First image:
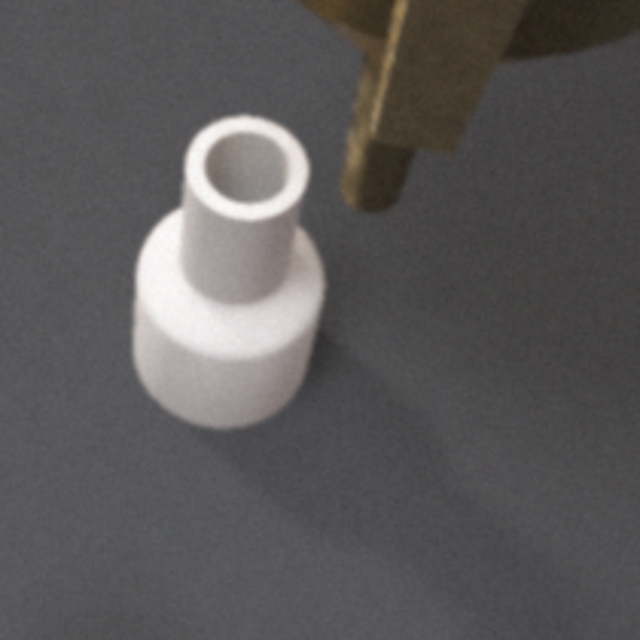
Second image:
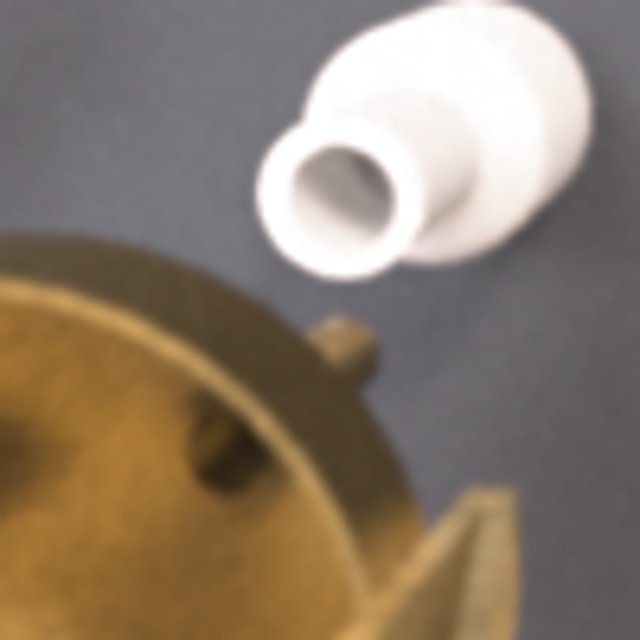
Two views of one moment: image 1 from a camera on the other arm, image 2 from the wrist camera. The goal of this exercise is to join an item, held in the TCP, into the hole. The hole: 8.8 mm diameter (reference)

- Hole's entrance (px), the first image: (247, 167)
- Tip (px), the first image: (370, 187)
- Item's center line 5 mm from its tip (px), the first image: (378, 159)
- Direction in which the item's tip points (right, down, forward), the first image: [-0.04, 0.55, 0.84]
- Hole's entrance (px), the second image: (341, 197)
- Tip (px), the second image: (342, 356)
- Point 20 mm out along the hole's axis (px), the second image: (246, 258)
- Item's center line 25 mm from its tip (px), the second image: (220, 461)
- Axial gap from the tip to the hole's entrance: 1 mm
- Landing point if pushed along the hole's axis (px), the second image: (344, 354)
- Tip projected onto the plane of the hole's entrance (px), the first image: (369, 190)

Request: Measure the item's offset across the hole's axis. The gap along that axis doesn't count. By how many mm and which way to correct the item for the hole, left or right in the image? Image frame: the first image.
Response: 12 mm left

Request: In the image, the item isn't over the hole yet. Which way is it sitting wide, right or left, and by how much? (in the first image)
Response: Right, 12 mm
